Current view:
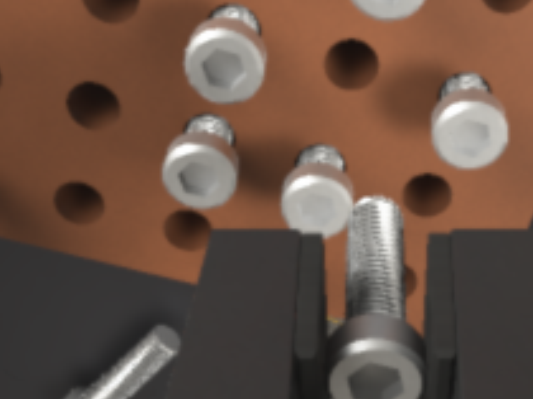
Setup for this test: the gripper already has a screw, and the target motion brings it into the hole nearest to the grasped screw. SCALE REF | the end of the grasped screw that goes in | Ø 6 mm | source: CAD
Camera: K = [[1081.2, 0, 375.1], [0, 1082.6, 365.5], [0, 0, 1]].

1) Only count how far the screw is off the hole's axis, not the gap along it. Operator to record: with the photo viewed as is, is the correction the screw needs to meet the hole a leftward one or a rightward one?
Leftward
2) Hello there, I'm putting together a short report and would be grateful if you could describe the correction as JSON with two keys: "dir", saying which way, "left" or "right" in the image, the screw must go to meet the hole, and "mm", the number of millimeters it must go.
{"dir": "left", "mm": 3.2}
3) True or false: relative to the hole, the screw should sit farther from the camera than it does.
False
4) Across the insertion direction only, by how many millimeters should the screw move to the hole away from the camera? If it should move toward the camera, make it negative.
-3.0 mm
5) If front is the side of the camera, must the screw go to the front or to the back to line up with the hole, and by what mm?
To the front, 3.0 mm.
